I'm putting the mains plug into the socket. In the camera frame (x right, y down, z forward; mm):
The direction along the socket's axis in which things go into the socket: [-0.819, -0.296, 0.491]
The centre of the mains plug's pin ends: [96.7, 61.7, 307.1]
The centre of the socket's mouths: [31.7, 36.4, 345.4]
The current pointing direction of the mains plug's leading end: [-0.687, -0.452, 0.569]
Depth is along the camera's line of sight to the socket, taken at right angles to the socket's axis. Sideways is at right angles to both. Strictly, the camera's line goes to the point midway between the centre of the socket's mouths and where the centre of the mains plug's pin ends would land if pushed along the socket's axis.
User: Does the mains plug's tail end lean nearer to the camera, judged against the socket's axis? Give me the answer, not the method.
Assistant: yes
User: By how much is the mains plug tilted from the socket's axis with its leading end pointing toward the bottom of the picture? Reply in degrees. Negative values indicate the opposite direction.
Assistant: -11
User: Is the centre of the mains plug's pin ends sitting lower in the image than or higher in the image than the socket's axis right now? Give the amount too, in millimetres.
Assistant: 2 mm lower
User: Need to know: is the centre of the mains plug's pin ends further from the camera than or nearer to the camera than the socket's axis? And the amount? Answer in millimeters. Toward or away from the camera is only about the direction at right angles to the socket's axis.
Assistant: 1 mm further
